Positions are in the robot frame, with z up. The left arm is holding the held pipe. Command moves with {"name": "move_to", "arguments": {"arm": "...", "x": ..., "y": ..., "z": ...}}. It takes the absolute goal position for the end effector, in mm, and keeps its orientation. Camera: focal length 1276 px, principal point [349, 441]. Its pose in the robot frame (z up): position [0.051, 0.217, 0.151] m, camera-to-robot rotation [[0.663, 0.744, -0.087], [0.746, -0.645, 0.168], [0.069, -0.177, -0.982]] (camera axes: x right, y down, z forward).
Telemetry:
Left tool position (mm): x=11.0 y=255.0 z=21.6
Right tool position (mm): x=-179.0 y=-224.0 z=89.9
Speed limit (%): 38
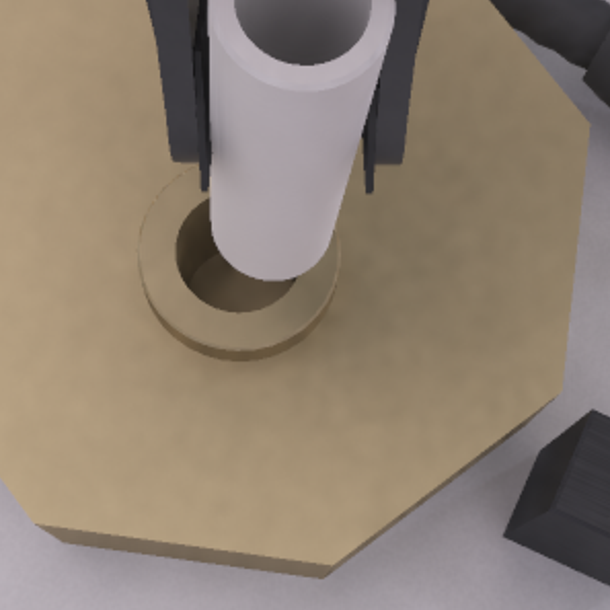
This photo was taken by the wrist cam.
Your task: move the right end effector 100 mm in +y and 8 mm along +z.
{"name": "move_to", "arguments": {"arm": "right", "x": -179.0, "y": -124.0, "z": 97.9}}
